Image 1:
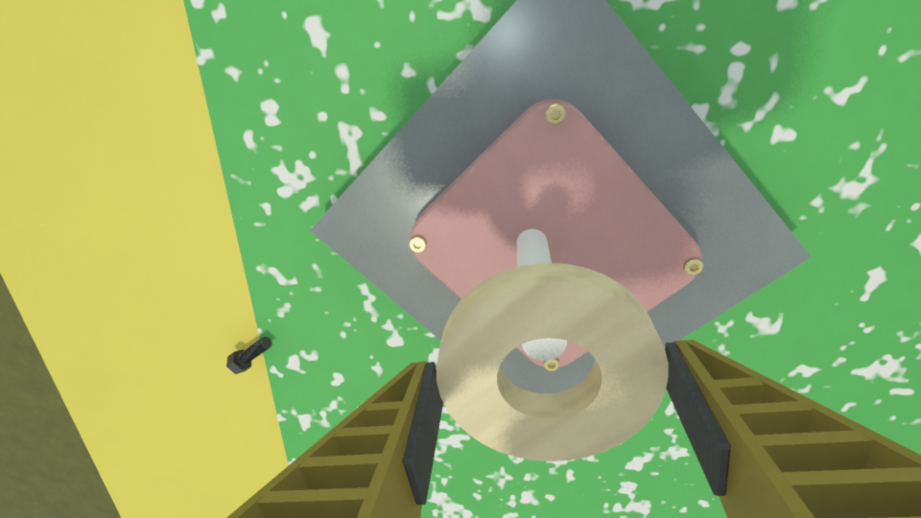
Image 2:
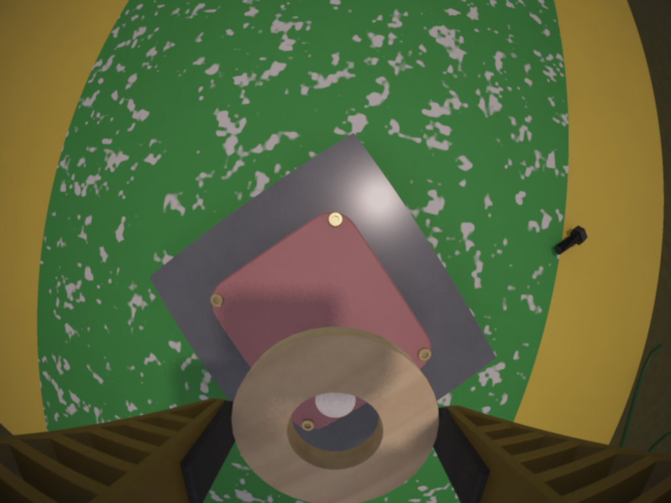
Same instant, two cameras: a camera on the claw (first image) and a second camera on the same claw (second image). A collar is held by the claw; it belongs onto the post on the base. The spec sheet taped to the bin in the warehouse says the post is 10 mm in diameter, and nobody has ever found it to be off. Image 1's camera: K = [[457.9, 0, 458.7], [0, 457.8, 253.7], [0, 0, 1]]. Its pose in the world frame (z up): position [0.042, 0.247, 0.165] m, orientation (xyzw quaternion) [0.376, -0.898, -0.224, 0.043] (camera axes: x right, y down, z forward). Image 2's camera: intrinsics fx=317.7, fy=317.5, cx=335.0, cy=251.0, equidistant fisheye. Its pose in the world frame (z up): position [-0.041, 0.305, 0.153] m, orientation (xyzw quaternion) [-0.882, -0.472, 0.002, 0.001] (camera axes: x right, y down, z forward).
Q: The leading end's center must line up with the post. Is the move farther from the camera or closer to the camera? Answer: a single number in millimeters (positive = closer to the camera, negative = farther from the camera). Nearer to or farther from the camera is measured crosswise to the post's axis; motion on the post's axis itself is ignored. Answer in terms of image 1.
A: -1.2

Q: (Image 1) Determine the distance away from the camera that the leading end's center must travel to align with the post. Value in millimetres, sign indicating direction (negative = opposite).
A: +1.2

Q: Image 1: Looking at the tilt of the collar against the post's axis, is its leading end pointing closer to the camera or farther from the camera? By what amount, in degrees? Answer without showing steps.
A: 0.3 degrees farther
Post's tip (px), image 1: (544, 342)
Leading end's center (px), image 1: (545, 356)
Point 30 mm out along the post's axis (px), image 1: (557, 453)
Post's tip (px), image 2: (335, 400)
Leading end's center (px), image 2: (335, 417)
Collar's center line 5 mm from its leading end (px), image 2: (335, 428)
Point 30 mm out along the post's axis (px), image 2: (334, 477)
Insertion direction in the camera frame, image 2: [0.00, 0.00, 1.00]
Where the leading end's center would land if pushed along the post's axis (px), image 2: (335, 405)
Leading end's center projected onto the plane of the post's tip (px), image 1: (543, 338)

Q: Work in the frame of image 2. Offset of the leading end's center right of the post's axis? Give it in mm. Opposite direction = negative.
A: 0.0
